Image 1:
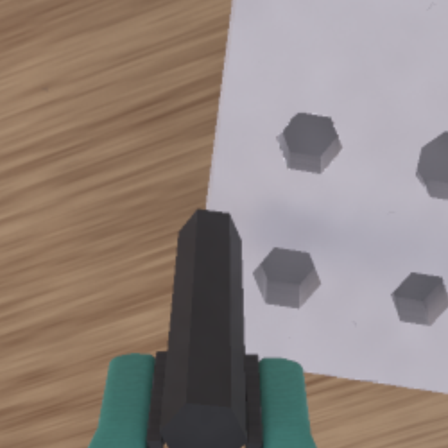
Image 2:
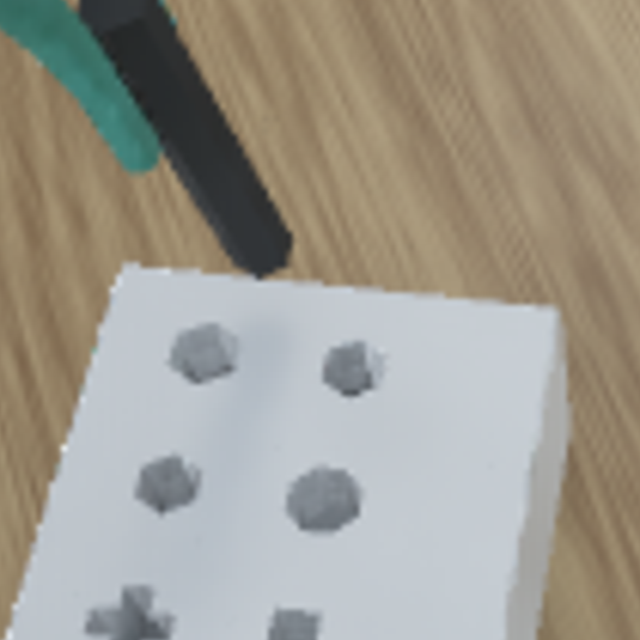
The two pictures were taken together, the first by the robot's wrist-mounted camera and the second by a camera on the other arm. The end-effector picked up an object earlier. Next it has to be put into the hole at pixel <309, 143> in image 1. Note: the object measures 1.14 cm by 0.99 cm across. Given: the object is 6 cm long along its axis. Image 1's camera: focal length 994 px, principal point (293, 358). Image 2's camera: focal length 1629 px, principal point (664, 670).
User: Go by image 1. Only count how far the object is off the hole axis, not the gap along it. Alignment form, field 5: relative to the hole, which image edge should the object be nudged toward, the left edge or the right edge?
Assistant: Right edge

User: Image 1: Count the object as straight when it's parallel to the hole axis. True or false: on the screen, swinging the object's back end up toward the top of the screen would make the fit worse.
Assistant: False

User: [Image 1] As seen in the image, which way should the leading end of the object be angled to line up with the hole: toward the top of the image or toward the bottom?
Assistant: bottom

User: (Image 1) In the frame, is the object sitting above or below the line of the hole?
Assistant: Below

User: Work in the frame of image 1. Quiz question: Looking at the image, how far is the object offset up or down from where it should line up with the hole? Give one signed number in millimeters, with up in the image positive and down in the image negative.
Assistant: -14 mm

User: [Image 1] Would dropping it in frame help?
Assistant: No

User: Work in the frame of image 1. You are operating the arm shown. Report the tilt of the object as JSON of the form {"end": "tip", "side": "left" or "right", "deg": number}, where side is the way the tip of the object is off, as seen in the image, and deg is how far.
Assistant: {"end": "tip", "side": "left", "deg": 4}
